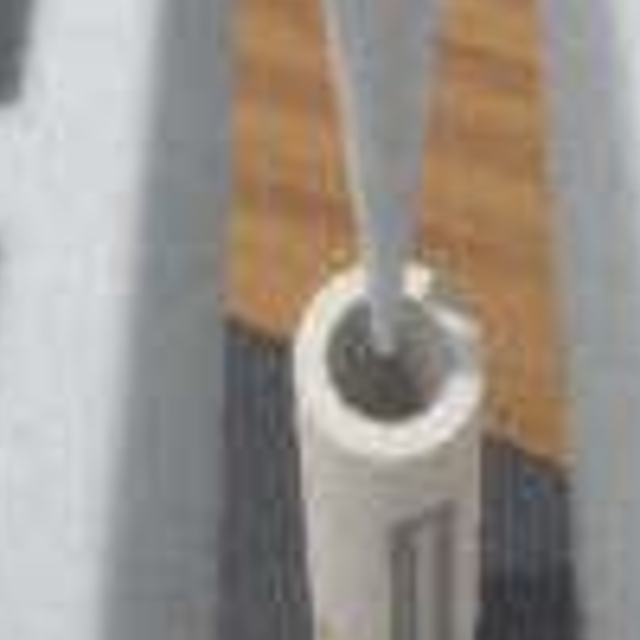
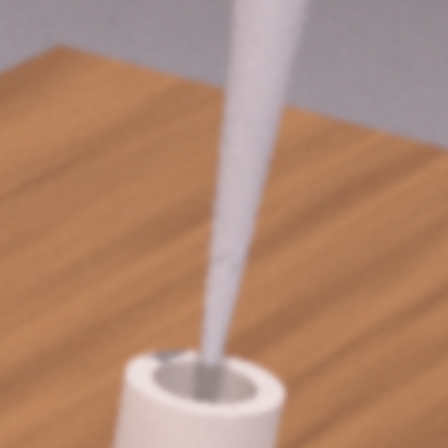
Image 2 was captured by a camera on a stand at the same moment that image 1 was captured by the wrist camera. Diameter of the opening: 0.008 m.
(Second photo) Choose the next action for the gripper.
It's lined up and straight, so push it straight in.
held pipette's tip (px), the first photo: (386, 343)
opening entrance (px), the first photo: (388, 356)
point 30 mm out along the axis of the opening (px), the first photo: (383, 83)
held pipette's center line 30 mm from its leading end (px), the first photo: (382, 63)
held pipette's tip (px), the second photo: (210, 360)
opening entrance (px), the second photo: (204, 382)
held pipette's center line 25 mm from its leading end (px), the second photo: (263, 49)
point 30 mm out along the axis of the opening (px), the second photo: (269, 9)
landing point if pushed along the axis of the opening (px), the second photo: (206, 383)
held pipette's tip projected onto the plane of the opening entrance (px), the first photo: (386, 358)
